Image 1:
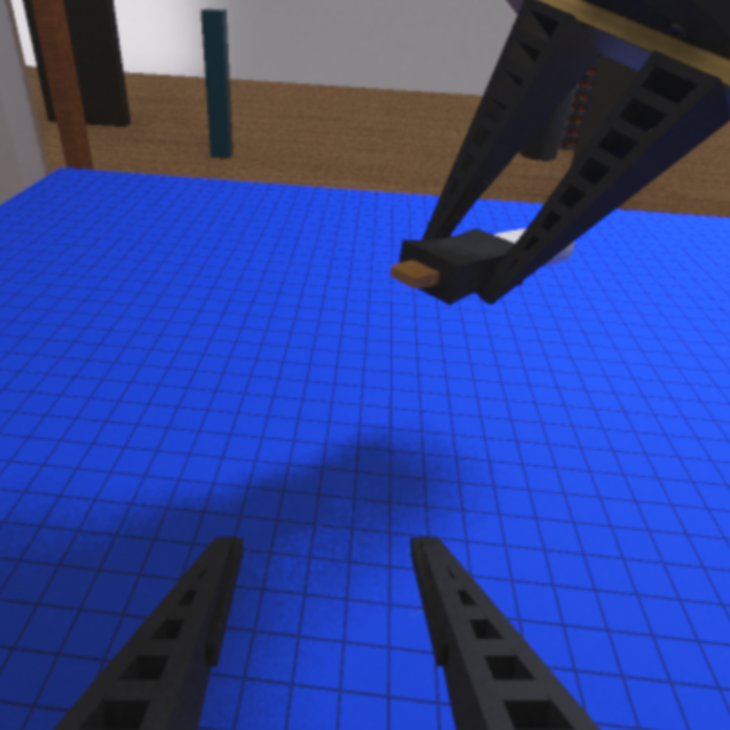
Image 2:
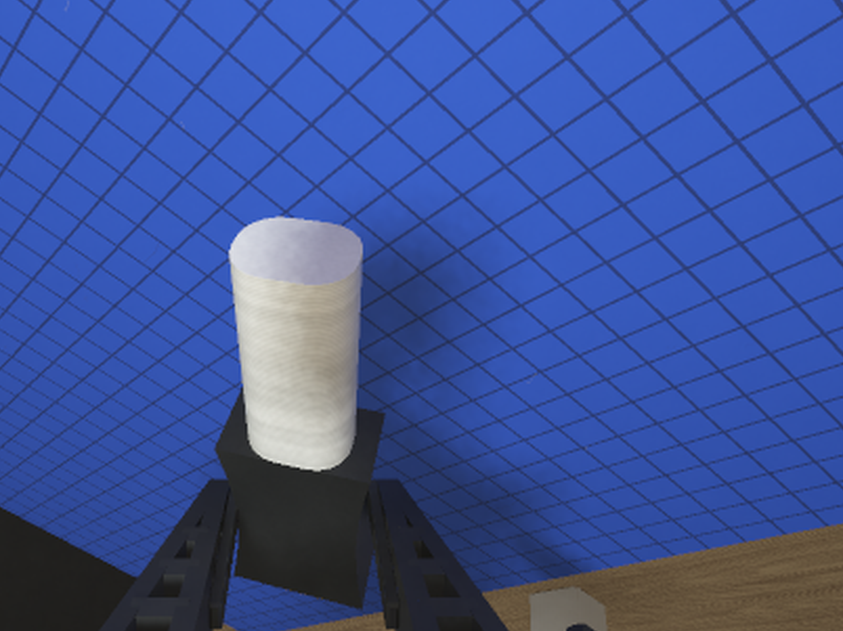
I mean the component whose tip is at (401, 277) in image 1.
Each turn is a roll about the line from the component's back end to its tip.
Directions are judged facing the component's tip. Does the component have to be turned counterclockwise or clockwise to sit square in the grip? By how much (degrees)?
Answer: 15 deg clockwise
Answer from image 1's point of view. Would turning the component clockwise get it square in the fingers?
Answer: yes
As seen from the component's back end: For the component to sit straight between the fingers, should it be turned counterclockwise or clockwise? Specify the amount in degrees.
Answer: 15 deg counterclockwise
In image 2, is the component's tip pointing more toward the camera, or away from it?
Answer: away
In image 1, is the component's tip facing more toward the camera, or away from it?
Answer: toward
